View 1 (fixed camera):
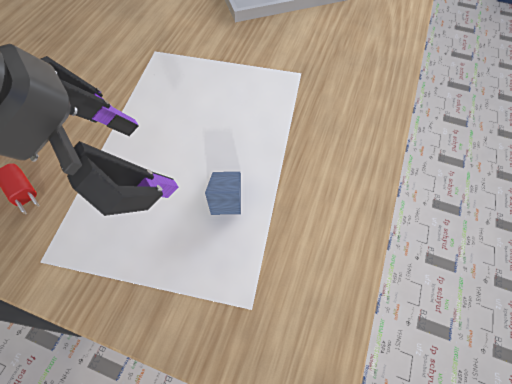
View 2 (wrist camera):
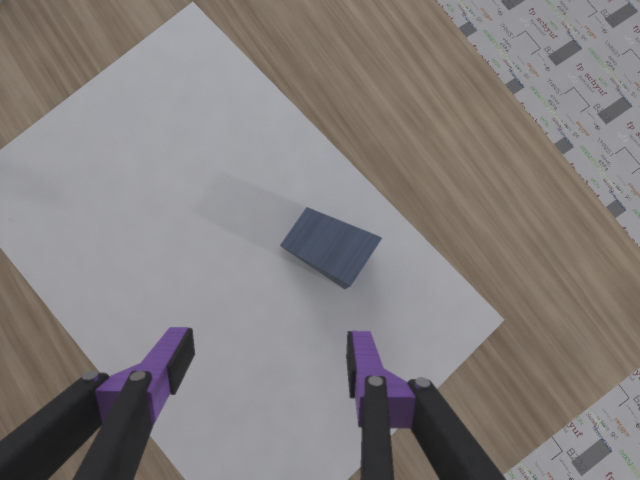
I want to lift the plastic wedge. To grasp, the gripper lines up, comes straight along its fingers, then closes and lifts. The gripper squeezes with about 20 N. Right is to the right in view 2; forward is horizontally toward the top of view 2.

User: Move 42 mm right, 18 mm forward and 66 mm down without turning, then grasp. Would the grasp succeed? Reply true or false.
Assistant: false

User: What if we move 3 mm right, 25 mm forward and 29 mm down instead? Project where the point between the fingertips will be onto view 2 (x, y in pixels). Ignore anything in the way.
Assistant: (284, 285)

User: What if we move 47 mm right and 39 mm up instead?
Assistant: (408, 354)
